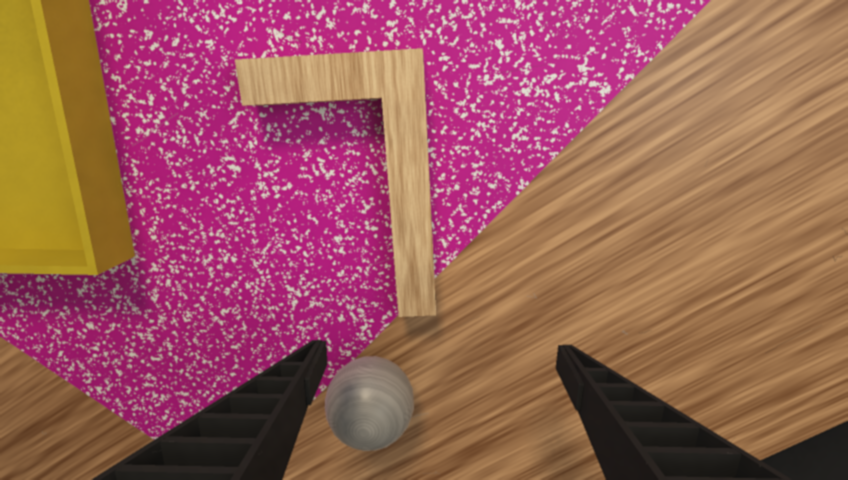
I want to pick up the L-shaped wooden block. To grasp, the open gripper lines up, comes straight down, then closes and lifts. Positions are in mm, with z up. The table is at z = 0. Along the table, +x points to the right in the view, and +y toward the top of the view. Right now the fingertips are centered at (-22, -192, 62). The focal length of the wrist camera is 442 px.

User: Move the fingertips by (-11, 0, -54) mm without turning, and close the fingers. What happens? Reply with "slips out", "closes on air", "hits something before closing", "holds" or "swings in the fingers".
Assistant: holds

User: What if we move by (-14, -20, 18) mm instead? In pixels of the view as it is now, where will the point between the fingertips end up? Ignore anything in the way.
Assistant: (406, 426)

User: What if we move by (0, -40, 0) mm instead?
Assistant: (440, 437)
